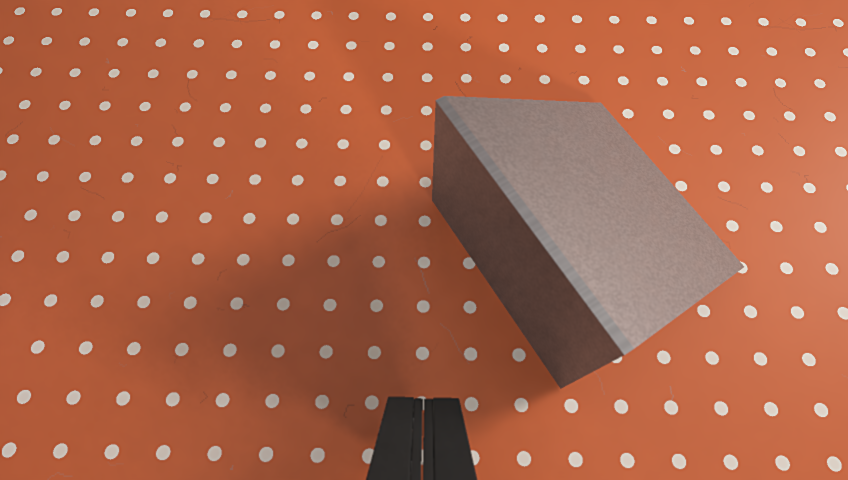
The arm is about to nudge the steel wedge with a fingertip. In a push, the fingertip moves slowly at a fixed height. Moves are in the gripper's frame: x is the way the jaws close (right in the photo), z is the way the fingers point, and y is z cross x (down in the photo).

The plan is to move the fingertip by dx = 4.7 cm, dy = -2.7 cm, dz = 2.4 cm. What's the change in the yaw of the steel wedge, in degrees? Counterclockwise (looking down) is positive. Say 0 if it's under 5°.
48

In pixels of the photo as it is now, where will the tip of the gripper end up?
(637, 278)
